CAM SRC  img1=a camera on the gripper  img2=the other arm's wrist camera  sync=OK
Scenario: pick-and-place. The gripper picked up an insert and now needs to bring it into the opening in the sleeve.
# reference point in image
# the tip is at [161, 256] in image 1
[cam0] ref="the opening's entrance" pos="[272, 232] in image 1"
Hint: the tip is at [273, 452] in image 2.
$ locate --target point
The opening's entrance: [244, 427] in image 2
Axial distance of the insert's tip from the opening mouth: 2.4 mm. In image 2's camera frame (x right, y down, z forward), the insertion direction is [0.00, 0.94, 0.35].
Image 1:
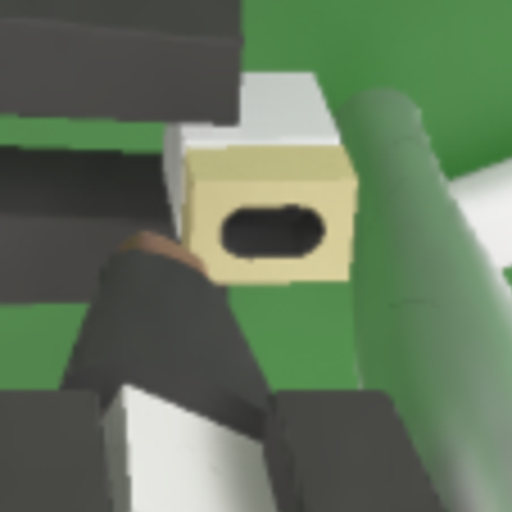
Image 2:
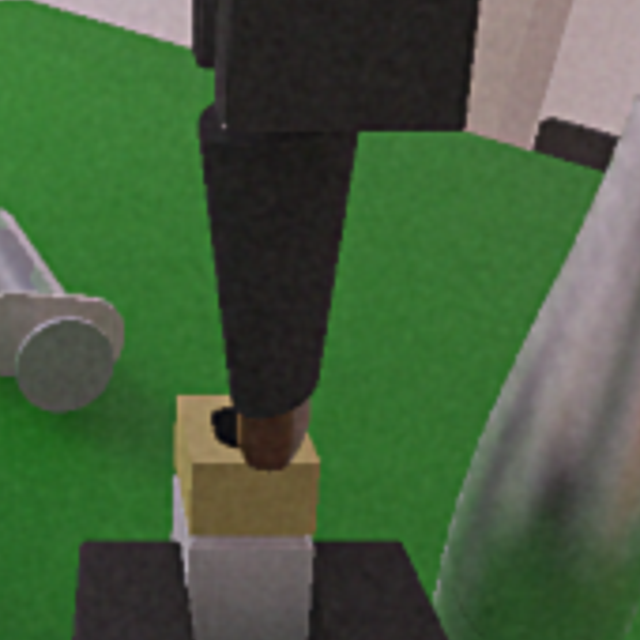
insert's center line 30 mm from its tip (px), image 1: [183, 449]
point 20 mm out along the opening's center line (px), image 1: [311, 356]
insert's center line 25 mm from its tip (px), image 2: [281, 156]
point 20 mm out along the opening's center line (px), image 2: [256, 209]
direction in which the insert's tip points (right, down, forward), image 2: [0.04, 0.92, 0.40]
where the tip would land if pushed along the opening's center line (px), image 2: [272, 478]
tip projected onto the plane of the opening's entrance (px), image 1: [158, 242]

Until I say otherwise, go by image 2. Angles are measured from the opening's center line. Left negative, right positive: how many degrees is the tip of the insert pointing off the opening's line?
2°

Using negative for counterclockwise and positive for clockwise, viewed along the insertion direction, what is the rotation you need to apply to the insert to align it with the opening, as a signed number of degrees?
-26°

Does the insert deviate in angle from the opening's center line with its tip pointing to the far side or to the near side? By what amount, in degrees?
far side, 3°

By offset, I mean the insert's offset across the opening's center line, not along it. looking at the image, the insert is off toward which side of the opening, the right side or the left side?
the right side

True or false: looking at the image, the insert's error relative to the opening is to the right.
True

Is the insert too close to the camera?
Yes.

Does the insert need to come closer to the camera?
No.
